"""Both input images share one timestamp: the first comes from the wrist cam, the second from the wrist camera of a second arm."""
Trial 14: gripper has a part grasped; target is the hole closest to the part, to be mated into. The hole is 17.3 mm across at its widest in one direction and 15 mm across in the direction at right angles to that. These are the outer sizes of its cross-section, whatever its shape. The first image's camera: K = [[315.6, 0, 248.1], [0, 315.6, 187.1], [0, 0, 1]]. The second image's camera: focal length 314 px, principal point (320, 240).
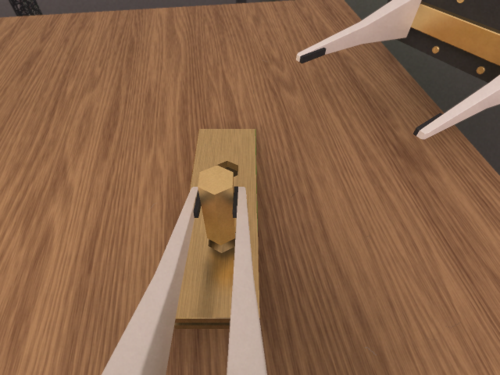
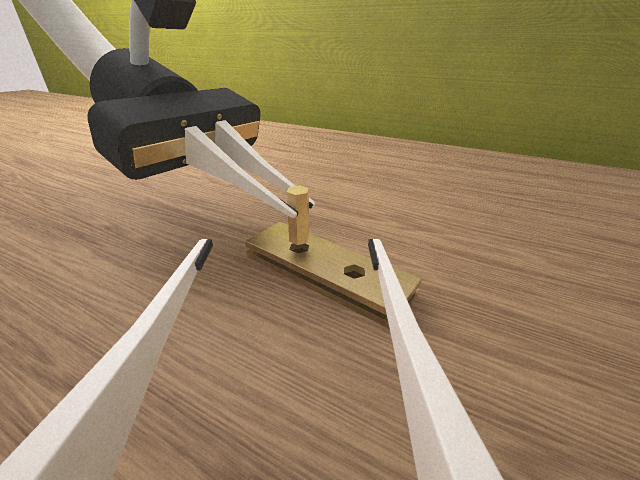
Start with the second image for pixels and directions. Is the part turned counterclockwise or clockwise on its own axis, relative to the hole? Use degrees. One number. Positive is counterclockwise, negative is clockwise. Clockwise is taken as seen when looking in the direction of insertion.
0

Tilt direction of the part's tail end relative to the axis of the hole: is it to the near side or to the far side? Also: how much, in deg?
0 deg
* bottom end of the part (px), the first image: (221, 231)
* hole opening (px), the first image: (222, 239)
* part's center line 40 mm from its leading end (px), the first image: (216, 182)
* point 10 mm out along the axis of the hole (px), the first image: (221, 229)
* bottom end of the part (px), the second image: (299, 239)
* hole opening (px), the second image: (299, 247)
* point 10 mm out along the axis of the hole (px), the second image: (299, 236)
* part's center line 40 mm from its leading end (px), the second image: (297, 192)
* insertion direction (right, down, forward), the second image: [-0.01, 0.85, 0.53]
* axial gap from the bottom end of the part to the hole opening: 7.8 mm
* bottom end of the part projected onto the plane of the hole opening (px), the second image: (299, 247)
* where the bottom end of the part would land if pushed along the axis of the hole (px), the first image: (222, 238)

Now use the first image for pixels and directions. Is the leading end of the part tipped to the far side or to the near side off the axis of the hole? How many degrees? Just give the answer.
0 deg
